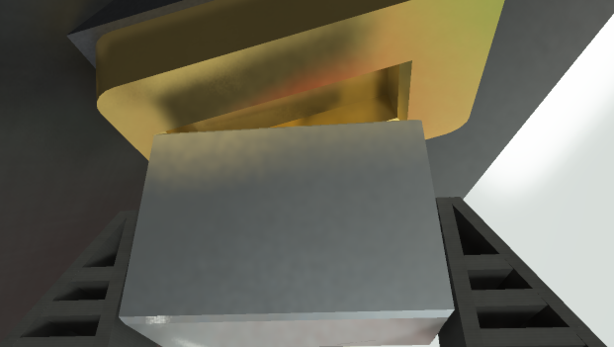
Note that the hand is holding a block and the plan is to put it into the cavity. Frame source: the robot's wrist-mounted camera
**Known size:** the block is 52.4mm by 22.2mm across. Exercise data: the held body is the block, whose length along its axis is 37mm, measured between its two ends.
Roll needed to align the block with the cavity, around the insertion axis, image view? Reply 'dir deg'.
ccw 4.6
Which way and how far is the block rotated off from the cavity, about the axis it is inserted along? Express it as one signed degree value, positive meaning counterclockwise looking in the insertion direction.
-4.6°
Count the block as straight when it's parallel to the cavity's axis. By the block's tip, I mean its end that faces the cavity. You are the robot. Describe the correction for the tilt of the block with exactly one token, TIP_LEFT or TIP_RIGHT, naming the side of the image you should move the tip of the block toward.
TIP_LEFT
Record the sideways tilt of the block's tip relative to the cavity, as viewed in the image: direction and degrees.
Right, 12.1°
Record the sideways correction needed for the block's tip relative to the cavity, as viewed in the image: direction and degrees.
Left, 12.1°
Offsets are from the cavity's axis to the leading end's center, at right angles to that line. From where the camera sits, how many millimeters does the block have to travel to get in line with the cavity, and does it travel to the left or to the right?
1.6 mm, to the right
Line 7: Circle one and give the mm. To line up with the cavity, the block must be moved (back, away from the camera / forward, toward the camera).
Back, away from the camera, 7.3 mm
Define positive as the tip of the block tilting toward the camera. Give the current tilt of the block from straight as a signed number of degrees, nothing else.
-5.4
